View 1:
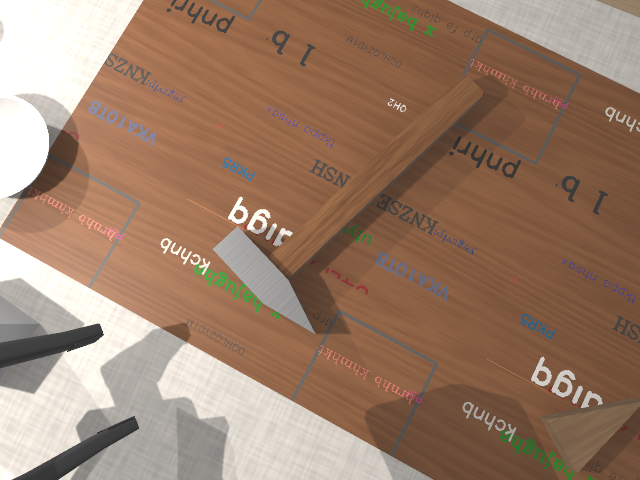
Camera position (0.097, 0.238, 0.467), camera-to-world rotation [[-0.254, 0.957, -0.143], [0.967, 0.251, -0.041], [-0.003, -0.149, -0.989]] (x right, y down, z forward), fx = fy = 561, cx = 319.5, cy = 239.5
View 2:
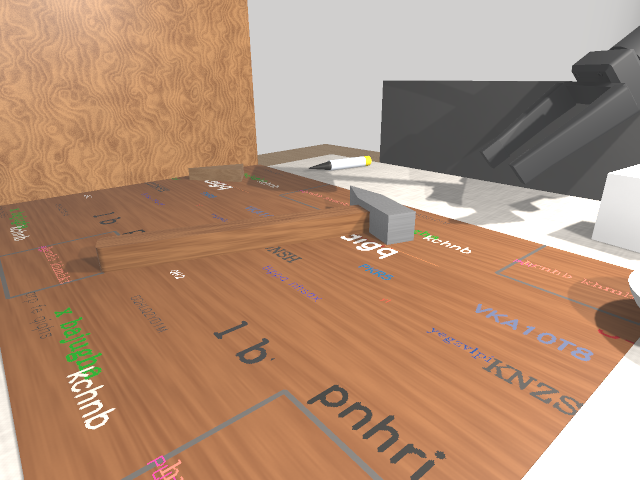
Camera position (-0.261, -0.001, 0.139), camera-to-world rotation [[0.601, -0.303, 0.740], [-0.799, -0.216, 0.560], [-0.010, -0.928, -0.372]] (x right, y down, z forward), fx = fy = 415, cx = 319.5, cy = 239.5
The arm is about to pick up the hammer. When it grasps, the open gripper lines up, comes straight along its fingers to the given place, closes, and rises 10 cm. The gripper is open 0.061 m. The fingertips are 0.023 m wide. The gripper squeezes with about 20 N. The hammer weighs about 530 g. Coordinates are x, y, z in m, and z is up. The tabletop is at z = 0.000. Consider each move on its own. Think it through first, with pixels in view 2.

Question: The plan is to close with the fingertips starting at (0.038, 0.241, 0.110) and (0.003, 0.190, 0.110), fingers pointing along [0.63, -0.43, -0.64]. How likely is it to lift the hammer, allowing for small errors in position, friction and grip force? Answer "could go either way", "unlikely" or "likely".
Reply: Open fingertips: (304, 107) and (328, 113)
Their height above the table: 0.110 m
Way in: clear.
Between the pads: nothing. They close 0.106 m to the side of it.
Answer: unlikely

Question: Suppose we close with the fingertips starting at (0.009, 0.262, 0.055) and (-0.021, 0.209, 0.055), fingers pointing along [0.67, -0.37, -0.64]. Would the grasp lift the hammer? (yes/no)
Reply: Open fingertips: (267, 172) and (290, 187)
Their height above the table: 0.055 m
Way in: clear.
Between the pads: nothing. They close 0.035 m to the side of it.
Answer: no
